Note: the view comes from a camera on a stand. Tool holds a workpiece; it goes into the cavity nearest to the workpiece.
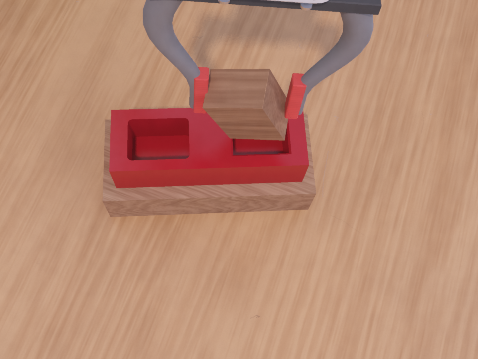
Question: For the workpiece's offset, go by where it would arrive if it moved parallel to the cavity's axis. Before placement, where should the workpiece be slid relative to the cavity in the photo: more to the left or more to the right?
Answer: It should be slid more to the right.
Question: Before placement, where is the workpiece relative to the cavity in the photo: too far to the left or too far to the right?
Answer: It's too far to the left.
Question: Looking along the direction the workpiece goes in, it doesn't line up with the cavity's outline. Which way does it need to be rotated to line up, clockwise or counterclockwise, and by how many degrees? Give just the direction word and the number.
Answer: counterclockwise 14
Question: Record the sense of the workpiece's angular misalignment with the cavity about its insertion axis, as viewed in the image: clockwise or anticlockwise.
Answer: clockwise
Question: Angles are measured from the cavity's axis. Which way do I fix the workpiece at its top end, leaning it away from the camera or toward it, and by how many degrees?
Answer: Away from the camera, 5°
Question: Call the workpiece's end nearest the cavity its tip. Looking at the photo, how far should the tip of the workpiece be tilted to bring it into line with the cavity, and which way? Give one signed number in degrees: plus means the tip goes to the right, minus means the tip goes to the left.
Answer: -22°
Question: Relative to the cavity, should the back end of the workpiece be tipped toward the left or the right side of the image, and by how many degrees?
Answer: Toward the right side, 22 degrees
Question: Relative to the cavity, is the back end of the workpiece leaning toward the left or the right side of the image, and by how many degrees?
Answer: Toward the left side, 22 degrees
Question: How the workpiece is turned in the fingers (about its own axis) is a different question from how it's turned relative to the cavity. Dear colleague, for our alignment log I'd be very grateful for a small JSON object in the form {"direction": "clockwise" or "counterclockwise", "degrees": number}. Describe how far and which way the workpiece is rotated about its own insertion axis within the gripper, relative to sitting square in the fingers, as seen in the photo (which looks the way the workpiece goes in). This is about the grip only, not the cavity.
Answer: {"direction": "clockwise", "degrees": 9}
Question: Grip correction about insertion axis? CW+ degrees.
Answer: -9°
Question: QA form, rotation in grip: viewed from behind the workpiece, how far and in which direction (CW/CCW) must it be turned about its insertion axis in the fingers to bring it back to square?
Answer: 9° CCW
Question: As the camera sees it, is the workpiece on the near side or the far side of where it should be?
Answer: the near side
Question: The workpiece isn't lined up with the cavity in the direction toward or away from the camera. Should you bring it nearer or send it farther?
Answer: Farther
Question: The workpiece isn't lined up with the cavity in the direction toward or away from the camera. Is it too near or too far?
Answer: Too near
